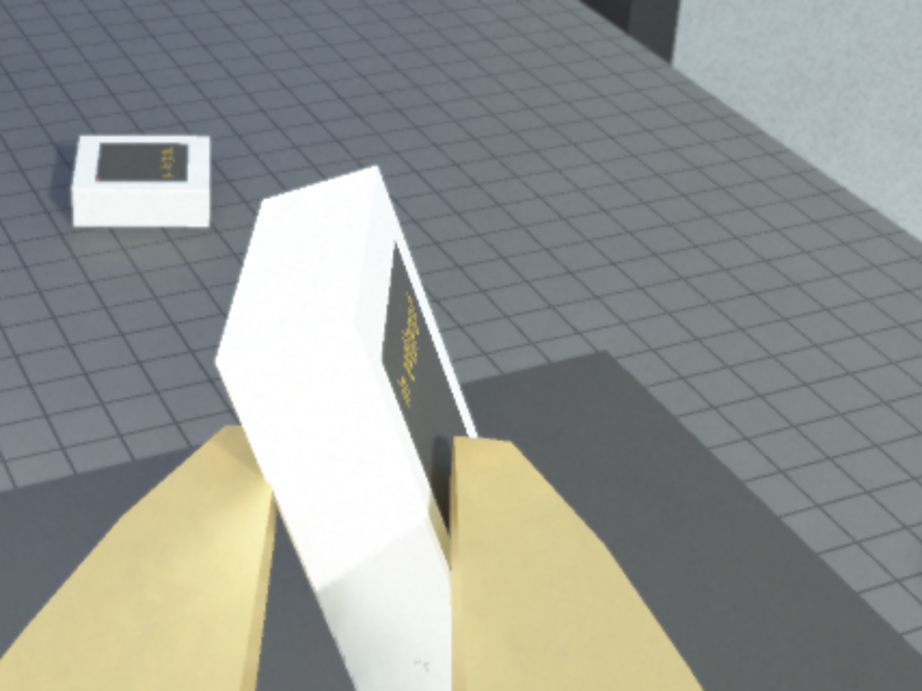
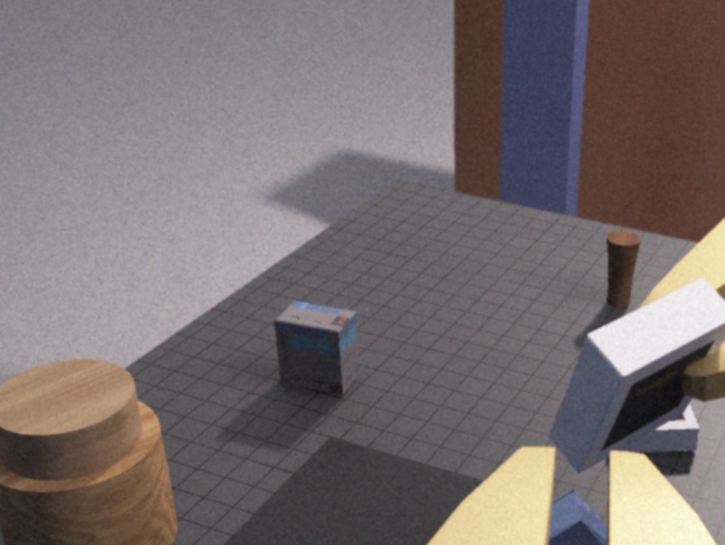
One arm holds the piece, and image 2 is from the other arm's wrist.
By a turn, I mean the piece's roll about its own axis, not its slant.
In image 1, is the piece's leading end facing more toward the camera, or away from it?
away
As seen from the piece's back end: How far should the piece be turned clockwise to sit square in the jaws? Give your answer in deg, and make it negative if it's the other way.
22
